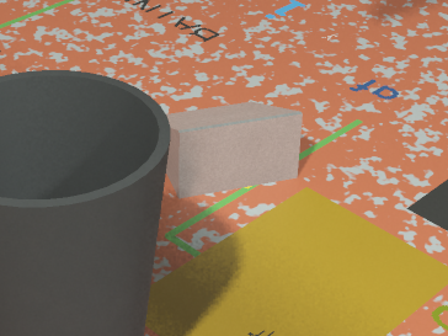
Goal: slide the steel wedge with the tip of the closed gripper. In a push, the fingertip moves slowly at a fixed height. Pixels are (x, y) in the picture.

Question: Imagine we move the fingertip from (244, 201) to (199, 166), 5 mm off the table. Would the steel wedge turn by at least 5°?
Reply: Yes
